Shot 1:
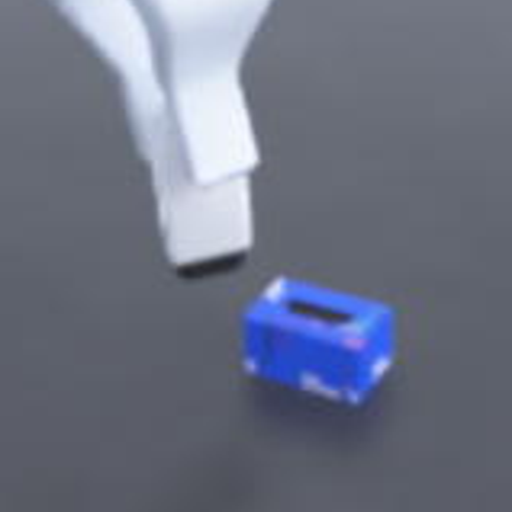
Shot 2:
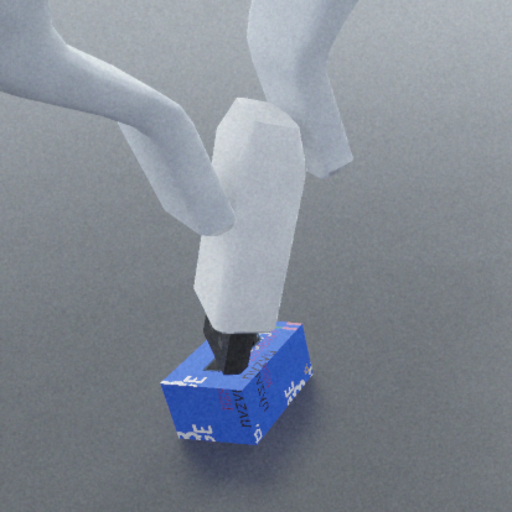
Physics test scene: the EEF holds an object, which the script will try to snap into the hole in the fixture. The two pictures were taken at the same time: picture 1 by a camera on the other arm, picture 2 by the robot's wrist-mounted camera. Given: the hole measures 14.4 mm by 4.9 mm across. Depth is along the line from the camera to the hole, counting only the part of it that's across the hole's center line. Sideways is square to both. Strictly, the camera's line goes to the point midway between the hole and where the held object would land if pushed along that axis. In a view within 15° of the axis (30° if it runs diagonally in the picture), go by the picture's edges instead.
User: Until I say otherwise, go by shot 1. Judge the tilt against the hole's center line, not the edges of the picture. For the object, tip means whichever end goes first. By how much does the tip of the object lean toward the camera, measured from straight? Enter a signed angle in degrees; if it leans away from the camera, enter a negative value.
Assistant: -19°

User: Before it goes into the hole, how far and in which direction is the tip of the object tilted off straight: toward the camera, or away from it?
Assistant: 19° away from the camera

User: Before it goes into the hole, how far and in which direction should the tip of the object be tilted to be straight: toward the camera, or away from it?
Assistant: 19° toward the camera

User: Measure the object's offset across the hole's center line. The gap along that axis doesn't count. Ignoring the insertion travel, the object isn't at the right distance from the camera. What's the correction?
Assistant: Move it farther from the camera.

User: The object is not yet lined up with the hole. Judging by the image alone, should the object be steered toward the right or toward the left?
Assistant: Toward the right

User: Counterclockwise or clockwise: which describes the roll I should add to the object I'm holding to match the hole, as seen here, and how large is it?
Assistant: Clockwise, 43°.

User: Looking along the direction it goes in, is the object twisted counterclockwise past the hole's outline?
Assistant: Yes.

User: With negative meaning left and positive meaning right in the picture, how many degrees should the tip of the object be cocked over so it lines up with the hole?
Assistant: -2°
